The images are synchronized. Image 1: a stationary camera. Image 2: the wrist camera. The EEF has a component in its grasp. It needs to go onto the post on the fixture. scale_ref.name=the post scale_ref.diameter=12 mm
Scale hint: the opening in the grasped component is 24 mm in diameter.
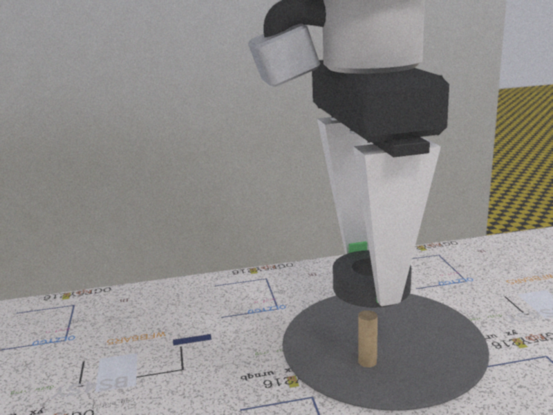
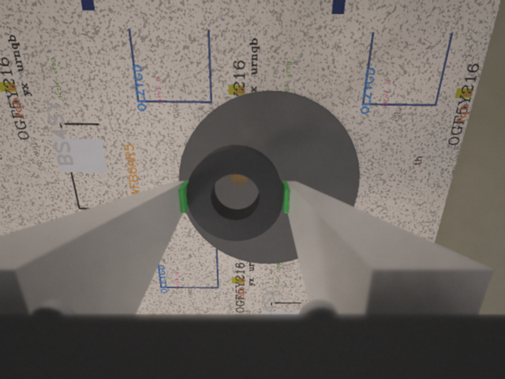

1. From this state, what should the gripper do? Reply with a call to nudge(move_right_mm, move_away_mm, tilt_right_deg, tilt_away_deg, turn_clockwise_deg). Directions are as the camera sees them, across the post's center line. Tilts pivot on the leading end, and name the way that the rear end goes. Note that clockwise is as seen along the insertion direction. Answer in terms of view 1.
nudge(-2.1, -0.4, 0, 0, 0)
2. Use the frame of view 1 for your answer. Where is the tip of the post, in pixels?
(367, 315)
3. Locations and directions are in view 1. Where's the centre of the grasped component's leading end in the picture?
(371, 287)
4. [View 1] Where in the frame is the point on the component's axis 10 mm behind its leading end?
(371, 273)
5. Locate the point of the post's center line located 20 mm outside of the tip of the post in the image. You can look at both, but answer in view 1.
(368, 287)
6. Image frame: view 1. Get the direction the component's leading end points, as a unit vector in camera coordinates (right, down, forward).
[0.05, 0.93, 0.36]
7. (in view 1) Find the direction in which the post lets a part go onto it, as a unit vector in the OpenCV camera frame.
[0.05, 0.93, 0.36]
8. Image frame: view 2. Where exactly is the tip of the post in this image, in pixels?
(239, 175)
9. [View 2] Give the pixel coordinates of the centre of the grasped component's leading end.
(236, 188)
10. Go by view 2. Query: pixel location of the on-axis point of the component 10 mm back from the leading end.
(235, 194)
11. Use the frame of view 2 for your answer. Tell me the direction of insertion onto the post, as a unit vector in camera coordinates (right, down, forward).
[0.00, -0.32, 0.95]
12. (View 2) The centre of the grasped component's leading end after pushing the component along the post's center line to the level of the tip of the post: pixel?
(238, 178)
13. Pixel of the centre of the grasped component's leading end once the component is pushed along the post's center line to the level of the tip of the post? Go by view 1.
(371, 315)
